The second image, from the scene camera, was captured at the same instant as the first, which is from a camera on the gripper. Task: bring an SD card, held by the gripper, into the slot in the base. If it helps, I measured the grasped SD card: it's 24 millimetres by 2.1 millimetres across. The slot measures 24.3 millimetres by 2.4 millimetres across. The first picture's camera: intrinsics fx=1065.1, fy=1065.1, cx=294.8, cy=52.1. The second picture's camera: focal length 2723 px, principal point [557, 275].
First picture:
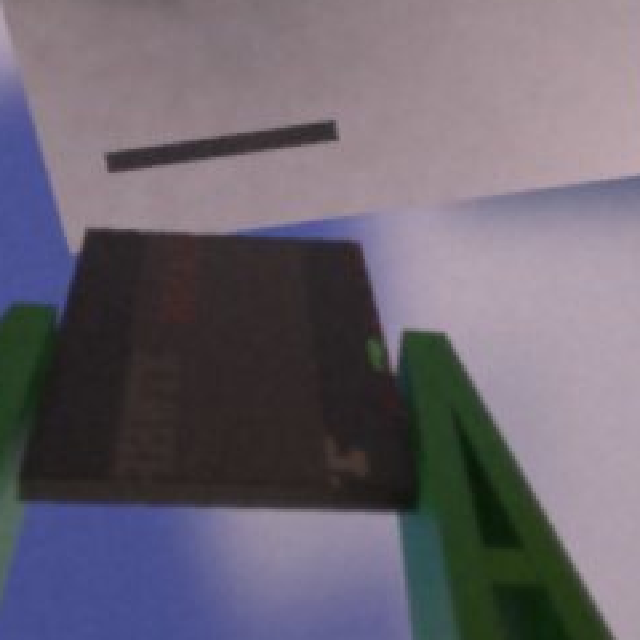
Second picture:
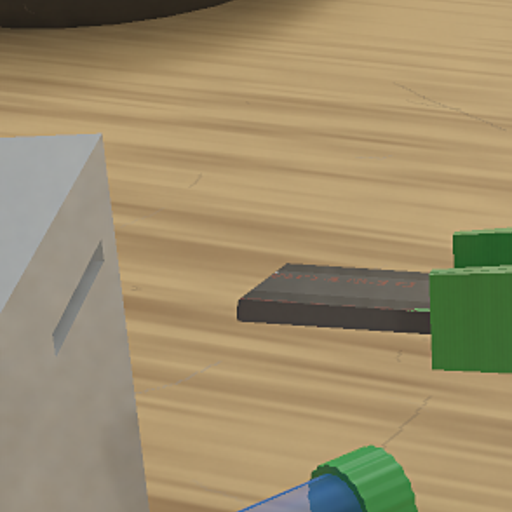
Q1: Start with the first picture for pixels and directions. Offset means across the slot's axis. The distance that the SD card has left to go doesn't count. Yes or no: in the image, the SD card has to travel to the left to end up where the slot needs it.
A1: Yes
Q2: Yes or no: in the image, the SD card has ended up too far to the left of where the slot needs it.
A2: No
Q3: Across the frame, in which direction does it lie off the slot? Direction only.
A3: right
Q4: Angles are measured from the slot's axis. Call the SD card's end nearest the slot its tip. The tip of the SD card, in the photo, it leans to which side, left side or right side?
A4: left
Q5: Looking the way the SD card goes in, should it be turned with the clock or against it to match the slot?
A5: Against it
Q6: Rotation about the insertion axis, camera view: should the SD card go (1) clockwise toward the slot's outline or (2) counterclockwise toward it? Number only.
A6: 2
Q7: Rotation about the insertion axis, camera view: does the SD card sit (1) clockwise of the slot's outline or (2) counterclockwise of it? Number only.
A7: 1
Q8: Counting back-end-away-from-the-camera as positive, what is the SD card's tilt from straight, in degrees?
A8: -6 degrees
